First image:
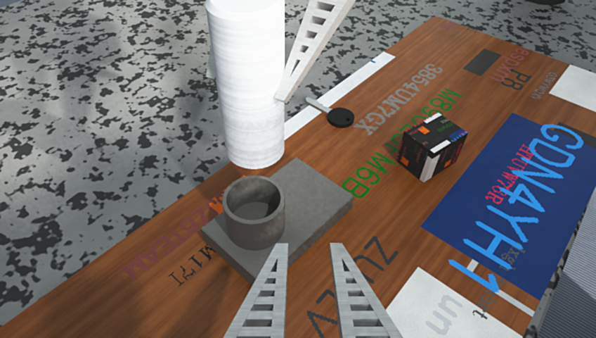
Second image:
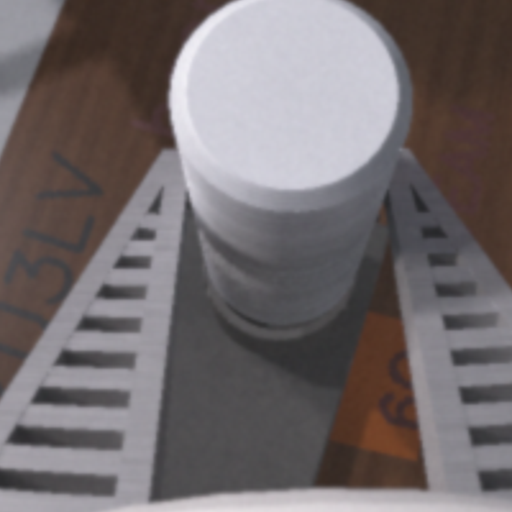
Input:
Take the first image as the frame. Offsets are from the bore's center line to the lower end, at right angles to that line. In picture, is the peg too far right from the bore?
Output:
Yes
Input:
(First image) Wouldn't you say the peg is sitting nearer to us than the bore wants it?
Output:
No
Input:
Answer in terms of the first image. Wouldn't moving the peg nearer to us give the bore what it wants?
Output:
Yes
